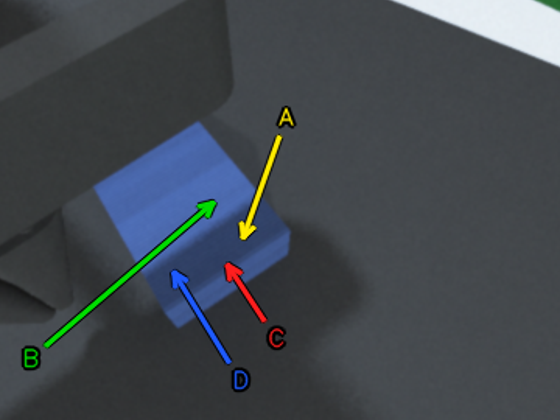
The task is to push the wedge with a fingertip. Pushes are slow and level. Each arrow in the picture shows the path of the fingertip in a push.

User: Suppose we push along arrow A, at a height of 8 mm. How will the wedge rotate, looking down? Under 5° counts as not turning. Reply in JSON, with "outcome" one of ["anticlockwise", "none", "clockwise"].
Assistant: {"outcome": "clockwise"}
